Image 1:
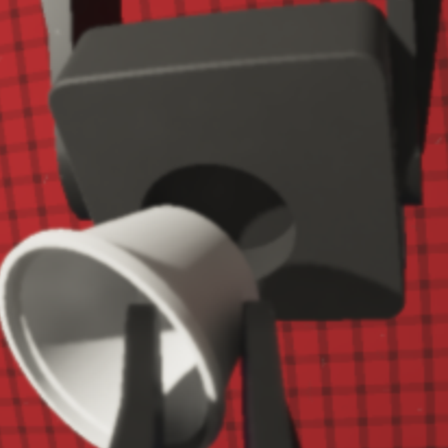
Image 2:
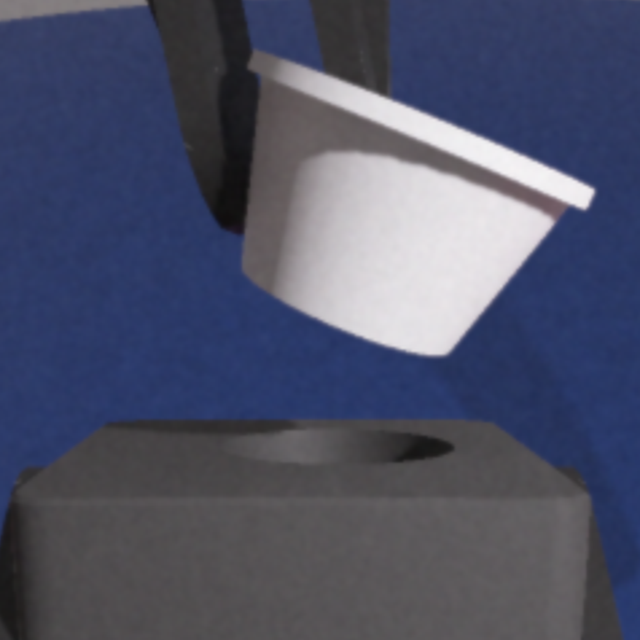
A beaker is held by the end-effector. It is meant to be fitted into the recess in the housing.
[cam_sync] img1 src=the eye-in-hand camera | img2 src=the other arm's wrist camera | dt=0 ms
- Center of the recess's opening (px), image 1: (216, 227)
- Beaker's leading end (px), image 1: (189, 277)
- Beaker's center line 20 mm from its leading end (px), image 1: (101, 359)
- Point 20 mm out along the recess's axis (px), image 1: (193, 321)
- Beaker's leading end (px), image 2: (346, 305)
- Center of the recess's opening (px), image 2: (337, 444)
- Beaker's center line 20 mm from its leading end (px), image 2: (424, 120)
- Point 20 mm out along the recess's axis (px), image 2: (338, 252)
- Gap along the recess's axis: 14.6 mm
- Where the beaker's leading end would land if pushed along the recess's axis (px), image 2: (345, 449)
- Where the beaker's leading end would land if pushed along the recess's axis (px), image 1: (207, 211)
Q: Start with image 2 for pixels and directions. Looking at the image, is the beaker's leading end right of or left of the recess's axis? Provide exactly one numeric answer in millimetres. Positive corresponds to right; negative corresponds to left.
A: +0.9
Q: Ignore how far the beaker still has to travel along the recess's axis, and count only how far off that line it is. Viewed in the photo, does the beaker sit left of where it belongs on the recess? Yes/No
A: No
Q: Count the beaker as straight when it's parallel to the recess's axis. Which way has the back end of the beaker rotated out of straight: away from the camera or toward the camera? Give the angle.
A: Toward the camera, 11°
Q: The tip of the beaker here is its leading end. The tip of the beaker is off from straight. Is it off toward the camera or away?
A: away
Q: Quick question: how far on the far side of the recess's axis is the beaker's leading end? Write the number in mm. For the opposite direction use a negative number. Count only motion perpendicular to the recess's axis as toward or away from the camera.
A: -3.2
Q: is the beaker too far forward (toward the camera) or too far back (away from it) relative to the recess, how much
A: too far forward, 3.2 mm
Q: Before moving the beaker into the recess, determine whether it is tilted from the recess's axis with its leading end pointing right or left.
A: Left
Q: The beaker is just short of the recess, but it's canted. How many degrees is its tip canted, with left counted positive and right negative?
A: +22°
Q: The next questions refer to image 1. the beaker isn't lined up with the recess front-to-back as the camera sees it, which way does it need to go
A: back, away from the camera
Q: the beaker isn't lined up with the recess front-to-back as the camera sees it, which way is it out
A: forward, toward the camera
